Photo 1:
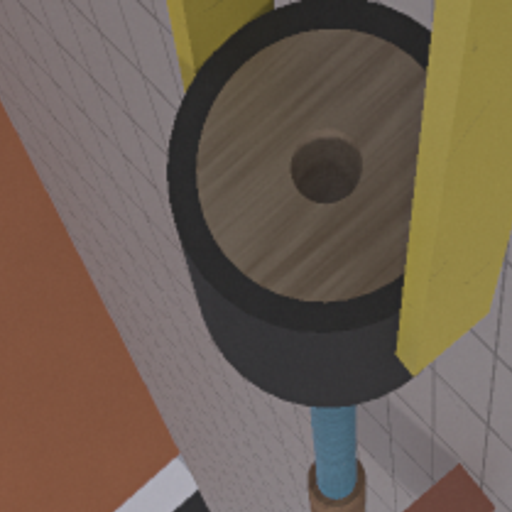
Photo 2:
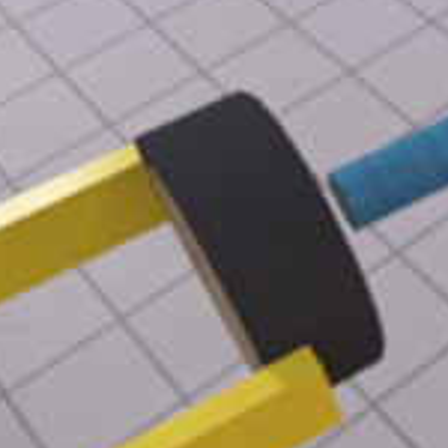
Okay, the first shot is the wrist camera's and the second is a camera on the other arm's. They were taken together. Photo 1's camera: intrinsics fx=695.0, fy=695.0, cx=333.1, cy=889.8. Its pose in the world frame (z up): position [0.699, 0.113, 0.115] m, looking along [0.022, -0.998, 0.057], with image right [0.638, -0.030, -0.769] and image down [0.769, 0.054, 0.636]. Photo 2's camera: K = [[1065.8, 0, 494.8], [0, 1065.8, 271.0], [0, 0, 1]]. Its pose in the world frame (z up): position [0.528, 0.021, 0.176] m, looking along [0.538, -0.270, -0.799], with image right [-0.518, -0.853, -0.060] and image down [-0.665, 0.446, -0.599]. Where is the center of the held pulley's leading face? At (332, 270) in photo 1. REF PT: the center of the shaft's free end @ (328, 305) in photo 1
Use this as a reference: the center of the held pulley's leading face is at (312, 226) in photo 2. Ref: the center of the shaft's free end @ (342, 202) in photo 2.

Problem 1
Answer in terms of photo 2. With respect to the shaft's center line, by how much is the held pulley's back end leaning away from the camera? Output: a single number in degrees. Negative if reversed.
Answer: -1
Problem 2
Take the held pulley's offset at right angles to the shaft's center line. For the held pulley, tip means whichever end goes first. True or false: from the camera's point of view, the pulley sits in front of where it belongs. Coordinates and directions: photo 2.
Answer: False
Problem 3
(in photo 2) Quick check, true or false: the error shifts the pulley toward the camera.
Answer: False
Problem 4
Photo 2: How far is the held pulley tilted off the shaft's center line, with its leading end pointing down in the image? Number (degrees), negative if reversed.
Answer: -1
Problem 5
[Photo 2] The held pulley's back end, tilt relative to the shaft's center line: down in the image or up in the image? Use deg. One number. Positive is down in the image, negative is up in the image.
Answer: 1
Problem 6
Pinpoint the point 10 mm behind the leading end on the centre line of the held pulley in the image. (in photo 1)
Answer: (328, 210)
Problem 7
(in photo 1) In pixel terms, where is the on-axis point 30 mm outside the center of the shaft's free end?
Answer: (318, 109)
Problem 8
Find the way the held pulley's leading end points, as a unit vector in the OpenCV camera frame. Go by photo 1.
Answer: [0.04, -0.04, 1.00]
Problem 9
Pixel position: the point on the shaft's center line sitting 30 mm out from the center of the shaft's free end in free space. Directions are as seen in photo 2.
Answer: (144, 297)
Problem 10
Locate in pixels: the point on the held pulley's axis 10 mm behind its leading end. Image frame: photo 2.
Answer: (249, 258)
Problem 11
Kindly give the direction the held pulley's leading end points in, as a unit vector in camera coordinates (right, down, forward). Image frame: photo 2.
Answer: [0.84, -0.46, 0.28]
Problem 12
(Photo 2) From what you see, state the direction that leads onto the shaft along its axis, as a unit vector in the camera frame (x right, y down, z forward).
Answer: [0.85, -0.45, 0.27]
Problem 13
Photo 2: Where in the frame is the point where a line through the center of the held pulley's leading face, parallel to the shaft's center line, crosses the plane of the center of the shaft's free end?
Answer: (345, 211)
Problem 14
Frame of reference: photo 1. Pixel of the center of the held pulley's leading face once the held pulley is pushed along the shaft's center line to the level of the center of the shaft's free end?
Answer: (333, 297)
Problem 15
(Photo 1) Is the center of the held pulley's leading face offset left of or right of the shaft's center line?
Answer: Right
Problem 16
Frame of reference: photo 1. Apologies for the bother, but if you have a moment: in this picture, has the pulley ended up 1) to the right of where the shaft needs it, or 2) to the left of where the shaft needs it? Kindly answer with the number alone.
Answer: 1
